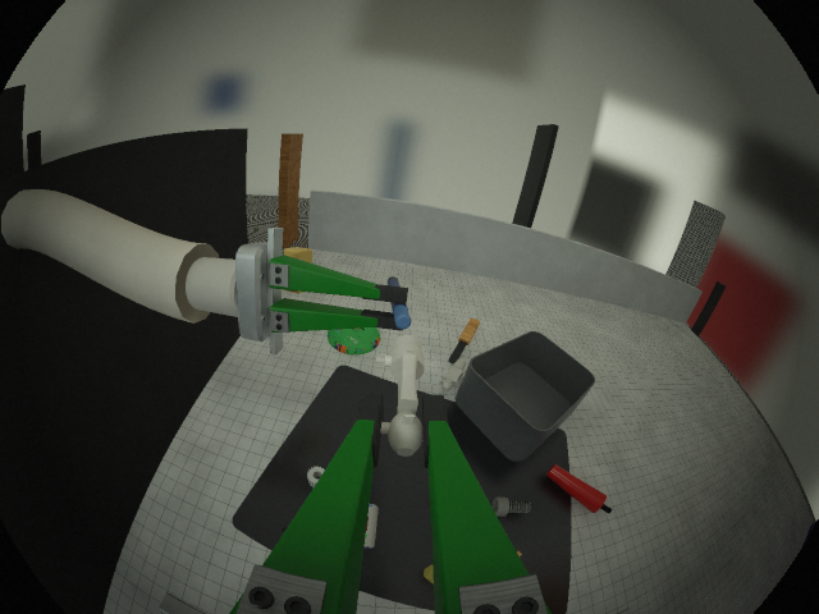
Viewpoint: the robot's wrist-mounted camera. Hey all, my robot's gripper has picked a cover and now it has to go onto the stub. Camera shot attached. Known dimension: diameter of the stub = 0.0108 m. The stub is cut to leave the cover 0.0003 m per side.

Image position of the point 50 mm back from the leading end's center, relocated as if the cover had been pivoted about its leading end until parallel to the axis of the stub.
(419, 394)
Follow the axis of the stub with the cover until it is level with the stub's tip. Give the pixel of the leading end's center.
(403, 329)
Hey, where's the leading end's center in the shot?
(407, 345)
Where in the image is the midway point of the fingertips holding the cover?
(402, 406)
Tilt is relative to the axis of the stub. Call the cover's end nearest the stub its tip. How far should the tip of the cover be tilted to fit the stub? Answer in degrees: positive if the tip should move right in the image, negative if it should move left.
-10°
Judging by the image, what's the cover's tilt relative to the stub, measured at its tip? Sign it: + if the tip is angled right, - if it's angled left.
10°
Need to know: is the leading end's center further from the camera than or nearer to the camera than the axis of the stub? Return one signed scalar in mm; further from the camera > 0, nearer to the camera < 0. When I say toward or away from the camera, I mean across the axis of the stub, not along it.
5.0
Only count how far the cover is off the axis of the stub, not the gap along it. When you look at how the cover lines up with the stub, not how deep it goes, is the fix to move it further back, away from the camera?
No
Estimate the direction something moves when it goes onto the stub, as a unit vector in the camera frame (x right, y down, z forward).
[-0.11, -0.31, 0.95]
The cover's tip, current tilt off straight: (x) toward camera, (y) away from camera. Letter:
x
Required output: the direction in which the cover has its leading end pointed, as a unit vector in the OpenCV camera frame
[0.01, -0.51, 0.86]
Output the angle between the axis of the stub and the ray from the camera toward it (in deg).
22°
